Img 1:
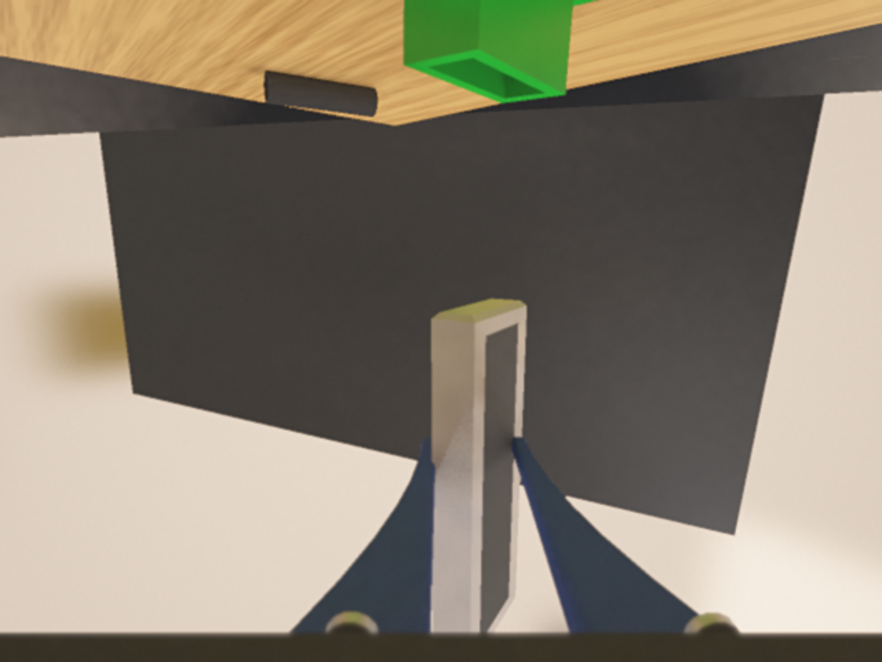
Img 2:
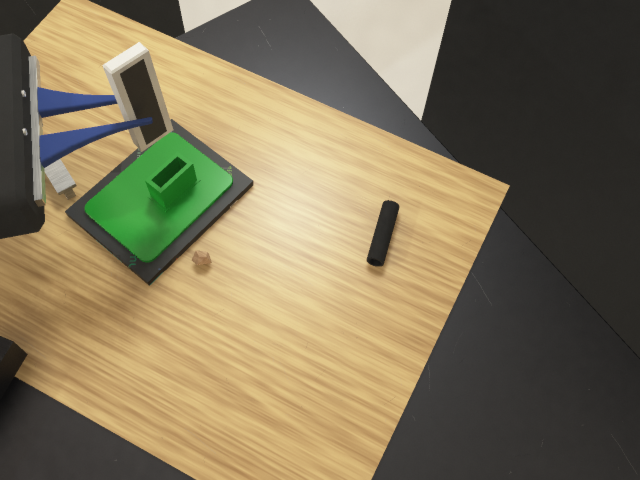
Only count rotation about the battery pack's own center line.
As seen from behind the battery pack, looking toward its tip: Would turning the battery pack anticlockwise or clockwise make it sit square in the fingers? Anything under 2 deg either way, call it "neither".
Clockwise
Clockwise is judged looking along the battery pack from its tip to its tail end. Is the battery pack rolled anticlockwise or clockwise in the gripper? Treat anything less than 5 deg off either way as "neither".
Clockwise
